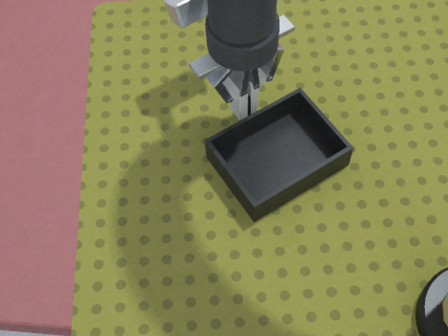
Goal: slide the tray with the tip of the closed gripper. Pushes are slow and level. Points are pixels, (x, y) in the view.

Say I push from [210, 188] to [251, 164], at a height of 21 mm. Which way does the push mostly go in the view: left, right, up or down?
right

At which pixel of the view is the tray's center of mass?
[277, 155]

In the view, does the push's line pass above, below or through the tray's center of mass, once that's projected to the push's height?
Through it

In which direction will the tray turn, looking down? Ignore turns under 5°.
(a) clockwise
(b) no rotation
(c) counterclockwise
b
